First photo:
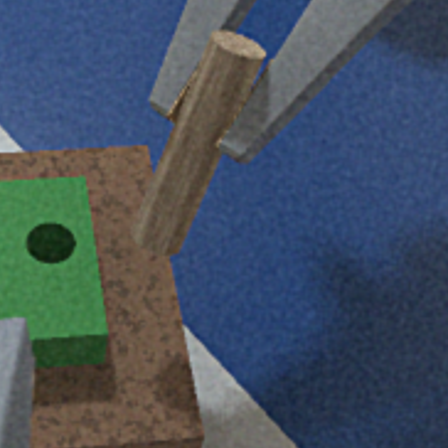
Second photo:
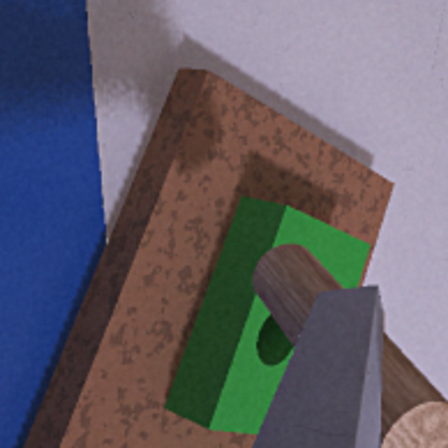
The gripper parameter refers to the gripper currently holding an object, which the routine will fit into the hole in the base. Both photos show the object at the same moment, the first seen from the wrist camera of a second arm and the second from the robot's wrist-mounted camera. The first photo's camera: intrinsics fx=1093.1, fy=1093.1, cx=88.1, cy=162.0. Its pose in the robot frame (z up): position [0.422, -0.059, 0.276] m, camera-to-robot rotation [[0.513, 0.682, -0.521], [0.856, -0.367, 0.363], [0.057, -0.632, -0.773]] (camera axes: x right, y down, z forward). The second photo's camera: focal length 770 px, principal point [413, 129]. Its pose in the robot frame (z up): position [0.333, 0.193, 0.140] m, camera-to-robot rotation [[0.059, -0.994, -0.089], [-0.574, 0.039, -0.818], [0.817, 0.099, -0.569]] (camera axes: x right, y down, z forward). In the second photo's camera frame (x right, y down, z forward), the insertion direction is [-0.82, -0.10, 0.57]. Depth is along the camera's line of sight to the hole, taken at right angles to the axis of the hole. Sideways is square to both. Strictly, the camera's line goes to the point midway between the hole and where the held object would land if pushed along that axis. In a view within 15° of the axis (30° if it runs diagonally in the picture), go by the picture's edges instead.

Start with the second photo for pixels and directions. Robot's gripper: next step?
Tilt the object's back end 19° up in the image and 18° away from the camera, pivoting on its tip. Shift the object 1.51 cm down in the image and 2.88 cm away from the camera. Then push it straight in.
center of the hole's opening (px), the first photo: [50, 243]
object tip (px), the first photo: [155, 239]
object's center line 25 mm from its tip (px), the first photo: [186, 168]
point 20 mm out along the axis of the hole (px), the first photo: [52, 204]
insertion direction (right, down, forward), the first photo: [-0.06, 0.63, 0.77]
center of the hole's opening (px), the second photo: [277, 336]
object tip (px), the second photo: [284, 274]
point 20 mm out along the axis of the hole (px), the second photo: [333, 356]
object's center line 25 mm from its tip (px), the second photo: [327, 326]
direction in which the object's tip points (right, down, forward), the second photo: [-0.49, -0.28, 0.83]
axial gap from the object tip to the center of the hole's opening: 2.06 cm
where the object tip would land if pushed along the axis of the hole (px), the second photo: [225, 257]
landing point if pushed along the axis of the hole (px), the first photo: [148, 278]
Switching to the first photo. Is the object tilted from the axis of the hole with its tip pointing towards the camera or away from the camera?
towards
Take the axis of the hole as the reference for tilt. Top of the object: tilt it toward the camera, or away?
Toward
